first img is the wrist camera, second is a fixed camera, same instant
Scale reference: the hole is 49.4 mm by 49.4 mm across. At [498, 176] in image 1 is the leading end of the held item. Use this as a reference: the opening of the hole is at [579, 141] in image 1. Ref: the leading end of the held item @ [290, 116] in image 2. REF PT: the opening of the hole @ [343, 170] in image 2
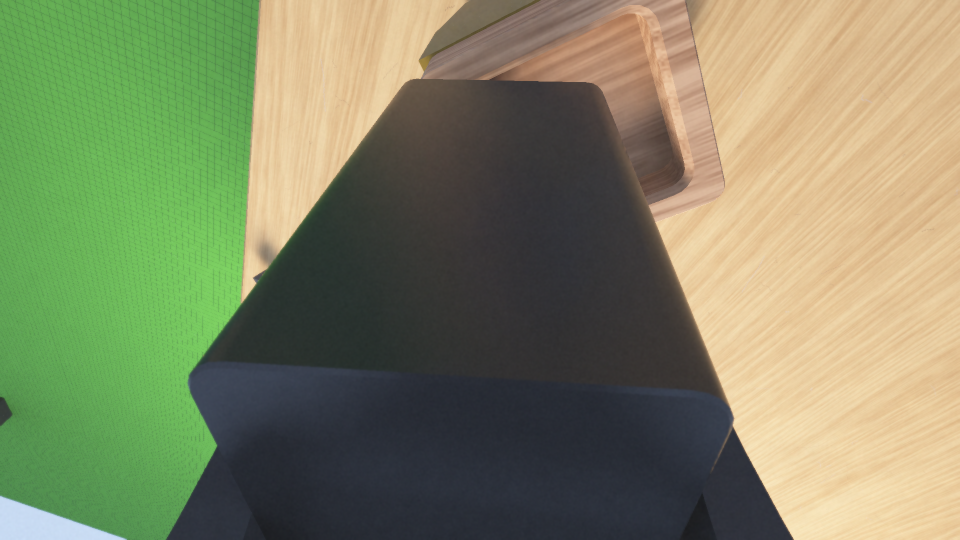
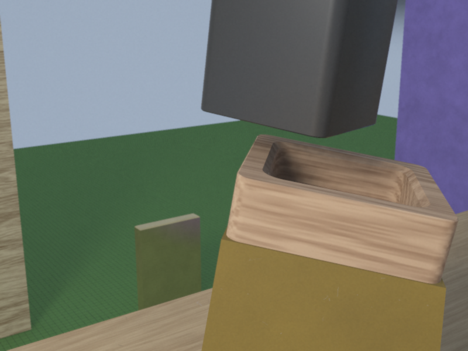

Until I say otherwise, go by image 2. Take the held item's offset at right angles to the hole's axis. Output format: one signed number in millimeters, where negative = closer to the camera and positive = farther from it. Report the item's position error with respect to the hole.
5
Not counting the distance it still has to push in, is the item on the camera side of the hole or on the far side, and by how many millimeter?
On the far side, 5 mm.
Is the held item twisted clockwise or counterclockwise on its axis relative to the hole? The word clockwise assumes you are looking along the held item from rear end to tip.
clockwise
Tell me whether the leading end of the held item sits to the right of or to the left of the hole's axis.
left
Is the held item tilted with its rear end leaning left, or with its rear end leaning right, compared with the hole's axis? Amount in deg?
left, 3°
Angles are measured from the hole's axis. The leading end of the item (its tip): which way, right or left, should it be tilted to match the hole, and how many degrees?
Left, 3°
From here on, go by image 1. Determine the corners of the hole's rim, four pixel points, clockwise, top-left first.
[457, 96], [645, 5], [690, 182], [529, 243]
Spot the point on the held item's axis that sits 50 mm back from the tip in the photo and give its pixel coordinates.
[484, 299]
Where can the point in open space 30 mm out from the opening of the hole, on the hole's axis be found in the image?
[597, 188]
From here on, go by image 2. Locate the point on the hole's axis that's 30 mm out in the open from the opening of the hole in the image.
[363, 85]
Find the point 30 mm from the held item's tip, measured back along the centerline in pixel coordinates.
[302, 29]
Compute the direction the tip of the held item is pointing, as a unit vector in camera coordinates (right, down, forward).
[-0.11, 0.95, 0.27]
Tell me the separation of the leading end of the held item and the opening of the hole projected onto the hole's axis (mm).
14 mm
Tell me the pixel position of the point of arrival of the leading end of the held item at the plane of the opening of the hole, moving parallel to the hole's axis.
[282, 154]
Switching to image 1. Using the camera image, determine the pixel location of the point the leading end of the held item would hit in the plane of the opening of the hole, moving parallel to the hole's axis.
[498, 156]
